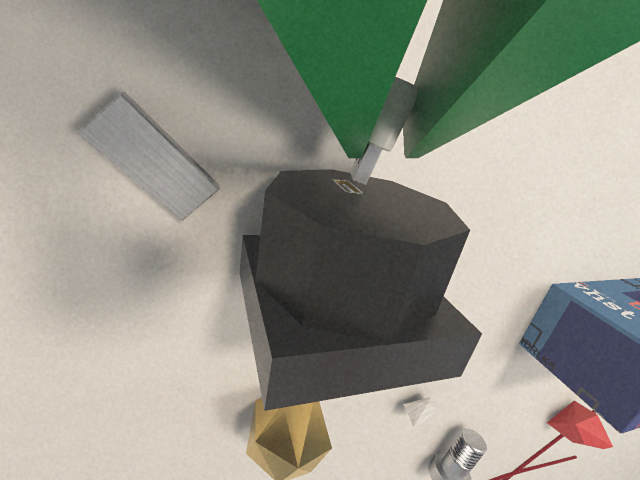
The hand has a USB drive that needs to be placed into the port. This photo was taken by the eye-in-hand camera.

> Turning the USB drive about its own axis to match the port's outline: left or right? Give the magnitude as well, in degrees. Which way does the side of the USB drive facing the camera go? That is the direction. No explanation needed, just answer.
18.3° right
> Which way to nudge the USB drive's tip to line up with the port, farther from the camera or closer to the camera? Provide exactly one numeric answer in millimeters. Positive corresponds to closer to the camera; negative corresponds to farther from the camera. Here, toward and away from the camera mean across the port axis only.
-1.4
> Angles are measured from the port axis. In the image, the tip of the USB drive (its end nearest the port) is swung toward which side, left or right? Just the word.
left
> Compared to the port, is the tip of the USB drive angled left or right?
Left.
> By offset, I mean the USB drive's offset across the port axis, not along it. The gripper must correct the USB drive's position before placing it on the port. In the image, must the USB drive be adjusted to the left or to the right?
To the left
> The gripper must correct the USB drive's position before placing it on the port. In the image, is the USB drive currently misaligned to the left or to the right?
To the right
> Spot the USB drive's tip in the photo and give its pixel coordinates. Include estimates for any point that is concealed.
(357, 178)
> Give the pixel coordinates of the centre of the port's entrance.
(347, 186)
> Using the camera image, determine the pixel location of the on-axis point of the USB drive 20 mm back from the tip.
(385, 117)
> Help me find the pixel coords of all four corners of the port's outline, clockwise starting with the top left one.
(333, 179), (346, 180), (361, 193), (347, 191)
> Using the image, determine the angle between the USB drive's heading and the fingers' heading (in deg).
57.8
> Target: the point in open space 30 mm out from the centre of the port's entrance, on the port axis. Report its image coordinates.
(368, 88)
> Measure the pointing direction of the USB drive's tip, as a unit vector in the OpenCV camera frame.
[-0.38, 0.84, 0.38]
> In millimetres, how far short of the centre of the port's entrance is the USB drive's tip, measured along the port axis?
3.6 mm
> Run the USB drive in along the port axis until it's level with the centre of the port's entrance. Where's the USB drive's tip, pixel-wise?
(354, 188)
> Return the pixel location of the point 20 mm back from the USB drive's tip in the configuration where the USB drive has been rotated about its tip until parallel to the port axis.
(371, 113)
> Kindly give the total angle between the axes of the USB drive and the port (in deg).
12.4
